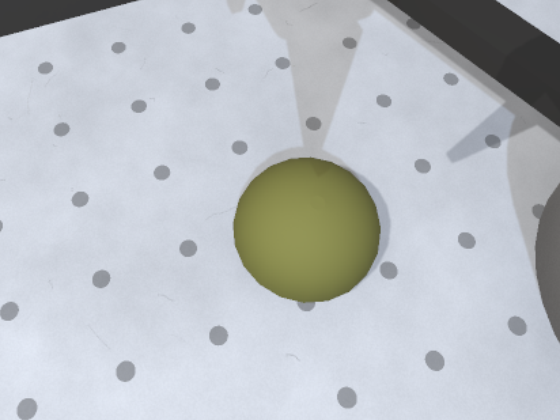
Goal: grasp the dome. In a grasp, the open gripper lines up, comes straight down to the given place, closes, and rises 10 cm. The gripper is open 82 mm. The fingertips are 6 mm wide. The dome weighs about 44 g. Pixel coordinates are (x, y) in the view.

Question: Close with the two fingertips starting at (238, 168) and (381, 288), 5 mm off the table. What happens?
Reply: It's held firmly, and lifts cleanly.
